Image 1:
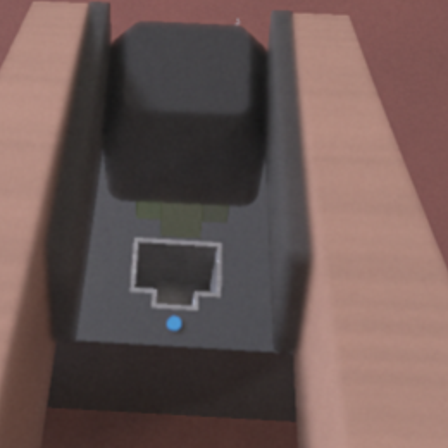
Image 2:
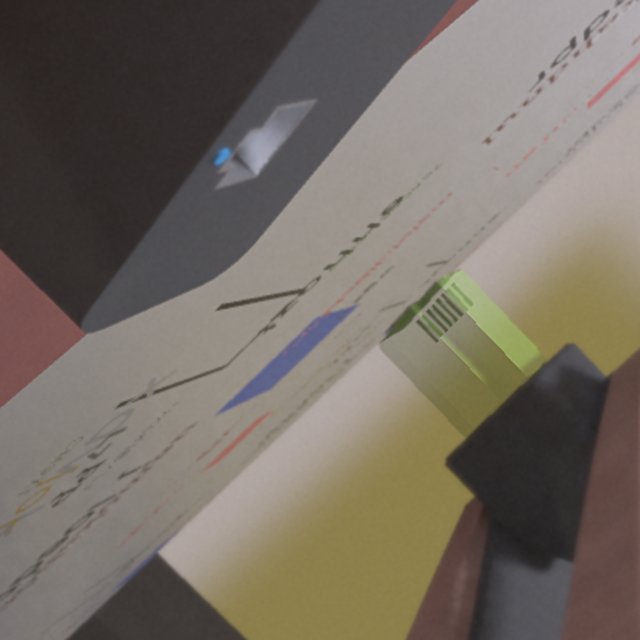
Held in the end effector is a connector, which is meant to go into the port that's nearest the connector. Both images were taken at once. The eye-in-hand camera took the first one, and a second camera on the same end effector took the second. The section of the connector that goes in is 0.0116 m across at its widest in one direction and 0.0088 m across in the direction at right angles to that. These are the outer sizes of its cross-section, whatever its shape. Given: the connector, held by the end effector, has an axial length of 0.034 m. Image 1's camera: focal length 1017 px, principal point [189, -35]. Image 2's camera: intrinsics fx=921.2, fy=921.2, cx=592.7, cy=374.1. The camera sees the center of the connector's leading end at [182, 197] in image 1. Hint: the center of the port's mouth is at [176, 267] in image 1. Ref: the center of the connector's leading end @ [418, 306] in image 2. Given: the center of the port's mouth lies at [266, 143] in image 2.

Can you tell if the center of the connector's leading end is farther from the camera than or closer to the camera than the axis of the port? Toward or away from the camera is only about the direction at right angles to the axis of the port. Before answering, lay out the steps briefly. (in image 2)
Image 2: tip at [418, 306], port at [266, 143]
Image 1: tip at [182, 197], port at [176, 267]
Let g be the gap along the axis, d the offset away from image 2's camera, and s the offset to the right in image 2
s ≈ -0.1 mm
In image 2 it looks 24.0 mm out along the axis: 0.96 g + 0.29 d = 24.0
In image 1 it looks 8.8 mm out along the axis: 0.38 g + 0.83 d + 0.41 s = 8.8
Solving: g = 25.3 mm, d = -0.9 mm
Final answer: closer
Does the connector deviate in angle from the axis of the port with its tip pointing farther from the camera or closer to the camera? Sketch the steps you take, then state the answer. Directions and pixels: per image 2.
Tip at [418, 306]
20 mm back along its center line: [536, 430]
If it were straight, that would be at [535, 429]
The difference has a component of 1.3 px closer to the camera
At about 0.92 px/mm, that's 1.3 / 0.92 = 1.4 mm
Its back end leans asin(1.4 / 20) = 4° that way, so its tip points farther from the camera
Final answer: farther
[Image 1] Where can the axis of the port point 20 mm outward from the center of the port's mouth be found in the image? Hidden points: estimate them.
[184, 208]
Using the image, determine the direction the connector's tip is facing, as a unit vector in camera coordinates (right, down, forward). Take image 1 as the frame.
[-0.02, 0.58, 0.81]
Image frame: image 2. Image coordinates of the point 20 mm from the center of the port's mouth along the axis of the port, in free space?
[387, 272]
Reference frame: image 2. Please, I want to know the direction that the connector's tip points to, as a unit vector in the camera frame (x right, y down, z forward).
[-0.69, -0.73, -0.04]
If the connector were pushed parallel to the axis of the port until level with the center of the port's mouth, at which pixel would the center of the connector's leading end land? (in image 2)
[263, 142]
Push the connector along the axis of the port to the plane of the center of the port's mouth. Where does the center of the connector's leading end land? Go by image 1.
[173, 273]
